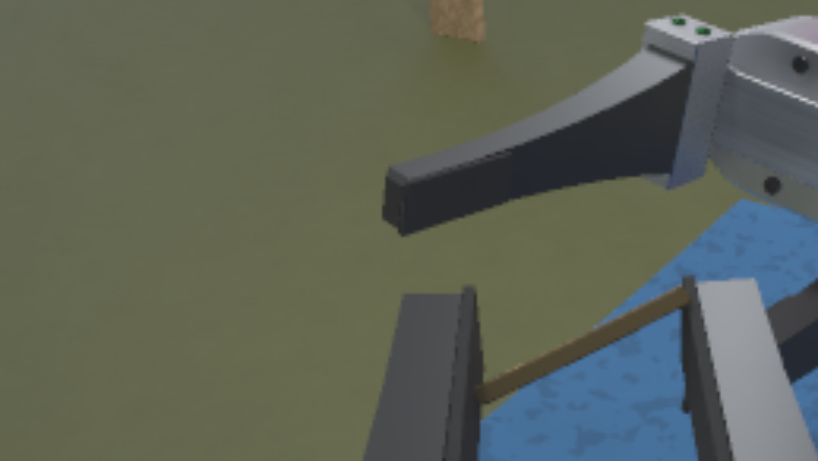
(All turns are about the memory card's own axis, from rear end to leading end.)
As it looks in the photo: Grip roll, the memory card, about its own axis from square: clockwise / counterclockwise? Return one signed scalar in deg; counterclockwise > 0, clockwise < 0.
24

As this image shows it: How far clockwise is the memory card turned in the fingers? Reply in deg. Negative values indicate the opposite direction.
-24
